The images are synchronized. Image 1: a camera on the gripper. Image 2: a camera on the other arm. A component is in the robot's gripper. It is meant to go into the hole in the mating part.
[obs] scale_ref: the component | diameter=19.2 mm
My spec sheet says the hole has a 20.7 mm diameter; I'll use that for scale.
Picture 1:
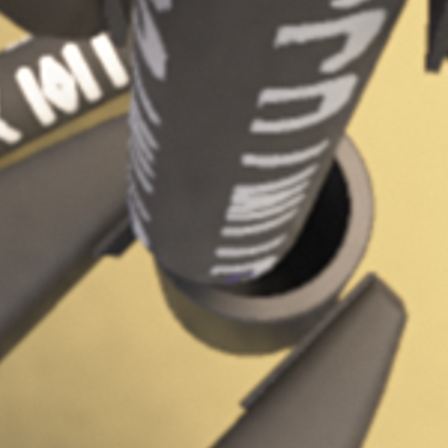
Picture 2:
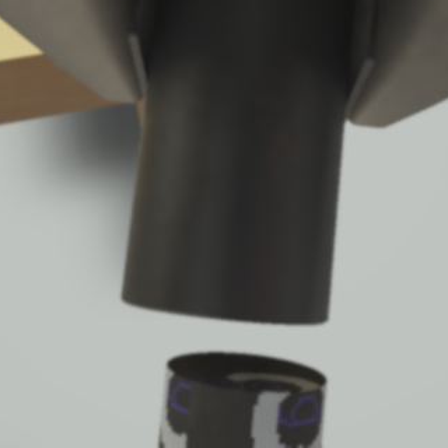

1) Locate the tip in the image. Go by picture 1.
(216, 195)
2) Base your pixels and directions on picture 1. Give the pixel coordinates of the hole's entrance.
(259, 205)
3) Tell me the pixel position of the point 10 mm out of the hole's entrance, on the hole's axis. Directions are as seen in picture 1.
(261, 190)
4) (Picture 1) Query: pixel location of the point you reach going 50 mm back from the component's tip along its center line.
(251, 51)
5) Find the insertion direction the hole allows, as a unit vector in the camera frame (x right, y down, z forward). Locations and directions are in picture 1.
[-0.04, 0.26, 0.96]
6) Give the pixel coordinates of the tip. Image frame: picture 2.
(246, 370)
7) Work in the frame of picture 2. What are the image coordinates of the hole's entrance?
(224, 311)
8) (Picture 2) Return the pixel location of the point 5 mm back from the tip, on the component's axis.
(242, 413)
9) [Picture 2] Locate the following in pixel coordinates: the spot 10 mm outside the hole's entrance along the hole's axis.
(215, 394)
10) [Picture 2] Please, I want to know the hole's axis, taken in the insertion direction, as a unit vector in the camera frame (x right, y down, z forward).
[0.10, -0.98, 0.16]
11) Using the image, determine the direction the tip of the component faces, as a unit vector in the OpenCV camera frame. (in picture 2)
[0.10, -0.99, 0.08]
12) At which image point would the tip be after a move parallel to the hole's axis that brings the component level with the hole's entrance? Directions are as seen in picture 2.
(252, 316)
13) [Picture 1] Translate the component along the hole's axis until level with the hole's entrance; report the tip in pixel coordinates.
(216, 204)
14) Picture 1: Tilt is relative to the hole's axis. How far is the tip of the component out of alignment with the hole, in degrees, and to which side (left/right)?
3 degrees, left
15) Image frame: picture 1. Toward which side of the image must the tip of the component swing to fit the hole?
Right
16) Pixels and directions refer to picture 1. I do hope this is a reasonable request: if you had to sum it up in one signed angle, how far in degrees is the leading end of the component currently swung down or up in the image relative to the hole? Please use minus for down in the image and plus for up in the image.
-4°
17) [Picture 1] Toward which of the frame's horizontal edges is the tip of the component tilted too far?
Toward the bottom edge
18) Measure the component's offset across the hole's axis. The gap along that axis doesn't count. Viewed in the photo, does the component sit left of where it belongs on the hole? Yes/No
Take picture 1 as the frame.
Yes
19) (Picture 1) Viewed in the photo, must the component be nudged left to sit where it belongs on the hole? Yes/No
No
